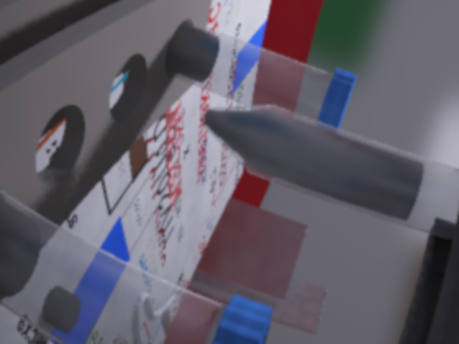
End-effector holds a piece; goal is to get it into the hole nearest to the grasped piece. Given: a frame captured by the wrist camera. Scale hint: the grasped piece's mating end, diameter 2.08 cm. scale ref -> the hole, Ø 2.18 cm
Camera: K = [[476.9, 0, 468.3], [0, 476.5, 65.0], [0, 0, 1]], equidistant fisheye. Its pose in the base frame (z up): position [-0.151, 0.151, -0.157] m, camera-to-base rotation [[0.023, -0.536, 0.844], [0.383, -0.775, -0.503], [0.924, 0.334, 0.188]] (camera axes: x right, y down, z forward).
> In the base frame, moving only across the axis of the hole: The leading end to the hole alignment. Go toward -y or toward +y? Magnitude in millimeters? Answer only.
1 mm -y
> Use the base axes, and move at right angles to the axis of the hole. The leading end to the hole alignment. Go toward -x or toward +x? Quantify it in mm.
0 mm
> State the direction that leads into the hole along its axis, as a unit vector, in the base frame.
[0.00, 0.00, -1.00]
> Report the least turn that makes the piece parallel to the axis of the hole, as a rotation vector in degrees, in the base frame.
[0, 1, 0]
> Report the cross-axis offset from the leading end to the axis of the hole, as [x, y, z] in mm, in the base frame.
[-0.5, -1.2, 0.0]
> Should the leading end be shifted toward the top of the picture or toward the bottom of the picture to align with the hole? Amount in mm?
1 mm down
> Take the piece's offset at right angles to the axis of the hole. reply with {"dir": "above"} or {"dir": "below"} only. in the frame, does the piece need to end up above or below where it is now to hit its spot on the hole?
{"dir": "below"}
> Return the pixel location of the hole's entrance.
[129, 88]
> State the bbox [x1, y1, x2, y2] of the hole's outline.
[109, 53, 147, 121]
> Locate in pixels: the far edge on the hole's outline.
[142, 93]
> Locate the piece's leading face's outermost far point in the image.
[207, 117]
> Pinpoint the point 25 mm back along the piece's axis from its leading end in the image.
[282, 146]
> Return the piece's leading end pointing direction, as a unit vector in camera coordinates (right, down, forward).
[-0.92, -0.34, -0.18]
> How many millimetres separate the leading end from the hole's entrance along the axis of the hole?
27 mm
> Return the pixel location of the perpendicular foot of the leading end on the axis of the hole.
[203, 120]
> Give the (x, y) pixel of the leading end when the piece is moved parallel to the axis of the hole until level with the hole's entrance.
[129, 84]
